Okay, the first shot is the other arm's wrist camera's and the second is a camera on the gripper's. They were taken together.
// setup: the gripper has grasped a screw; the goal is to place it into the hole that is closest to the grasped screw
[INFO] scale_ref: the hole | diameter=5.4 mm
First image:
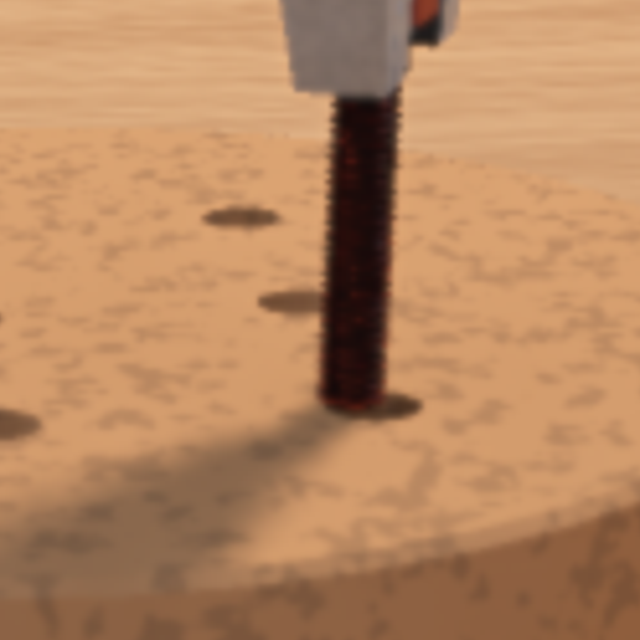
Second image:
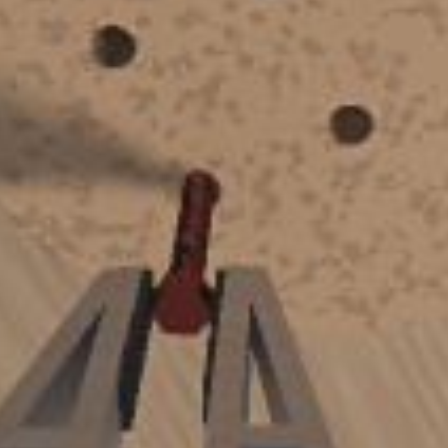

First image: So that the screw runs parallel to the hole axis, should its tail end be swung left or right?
Left
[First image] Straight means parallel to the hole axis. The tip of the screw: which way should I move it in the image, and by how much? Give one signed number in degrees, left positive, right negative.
-2°
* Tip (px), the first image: (350, 398)
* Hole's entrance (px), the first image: (373, 405)
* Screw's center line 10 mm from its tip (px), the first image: (359, 229)
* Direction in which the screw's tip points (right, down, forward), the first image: [0.01, 0.96, 0.28]
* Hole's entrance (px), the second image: (199, 191)
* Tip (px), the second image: (199, 183)
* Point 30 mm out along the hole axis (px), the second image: (176, 343)
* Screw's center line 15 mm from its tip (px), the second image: (189, 256)
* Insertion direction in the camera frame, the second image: [0.01, -0.36, 0.93]
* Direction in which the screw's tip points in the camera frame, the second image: [0.01, -0.40, 0.92]
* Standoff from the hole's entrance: 0.2 mm
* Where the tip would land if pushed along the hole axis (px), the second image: (199, 182)
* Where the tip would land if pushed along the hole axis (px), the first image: (350, 402)
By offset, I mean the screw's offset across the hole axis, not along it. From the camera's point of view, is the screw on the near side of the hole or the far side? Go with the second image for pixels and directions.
The near side.
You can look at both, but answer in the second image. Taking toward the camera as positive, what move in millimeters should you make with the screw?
-1.3 mm
